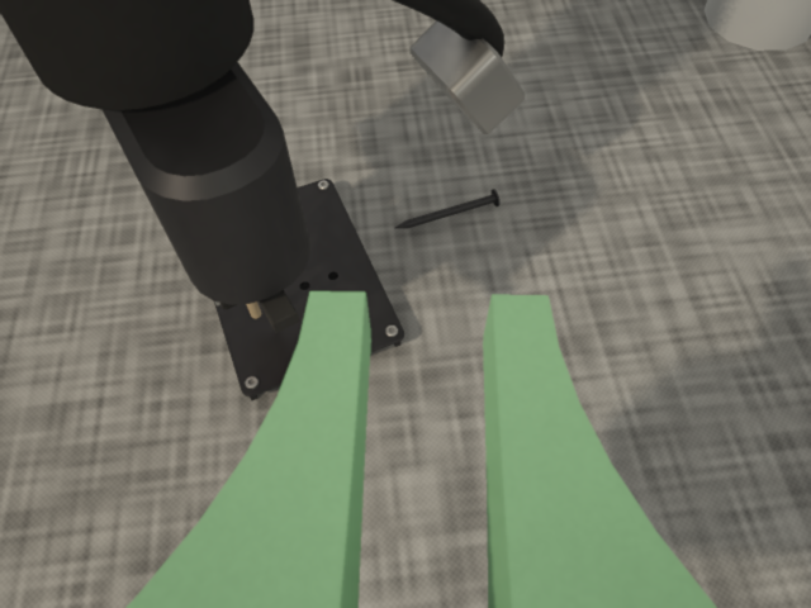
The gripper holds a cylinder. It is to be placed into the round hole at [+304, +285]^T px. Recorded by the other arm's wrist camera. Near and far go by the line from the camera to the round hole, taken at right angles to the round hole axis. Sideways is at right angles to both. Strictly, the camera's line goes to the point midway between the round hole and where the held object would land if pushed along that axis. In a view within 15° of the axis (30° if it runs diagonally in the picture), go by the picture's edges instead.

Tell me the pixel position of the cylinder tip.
(256, 314)
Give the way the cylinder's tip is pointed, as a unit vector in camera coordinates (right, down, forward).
[0.03, 0.54, 0.84]
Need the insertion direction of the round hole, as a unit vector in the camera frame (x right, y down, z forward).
[0.03, 0.54, 0.84]
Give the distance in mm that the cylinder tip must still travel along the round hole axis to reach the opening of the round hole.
11.2 mm
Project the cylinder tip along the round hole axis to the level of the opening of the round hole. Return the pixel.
(261, 327)
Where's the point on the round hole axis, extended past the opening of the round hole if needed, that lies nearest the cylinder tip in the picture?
(301, 272)
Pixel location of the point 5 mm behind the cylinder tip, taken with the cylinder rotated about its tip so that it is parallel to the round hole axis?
(254, 308)
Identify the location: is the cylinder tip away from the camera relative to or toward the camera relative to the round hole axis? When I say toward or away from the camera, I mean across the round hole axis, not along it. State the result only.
toward
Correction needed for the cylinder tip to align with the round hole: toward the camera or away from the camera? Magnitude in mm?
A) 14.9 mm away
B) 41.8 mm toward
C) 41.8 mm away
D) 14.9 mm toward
A
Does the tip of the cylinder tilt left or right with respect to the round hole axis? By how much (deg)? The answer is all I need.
0°
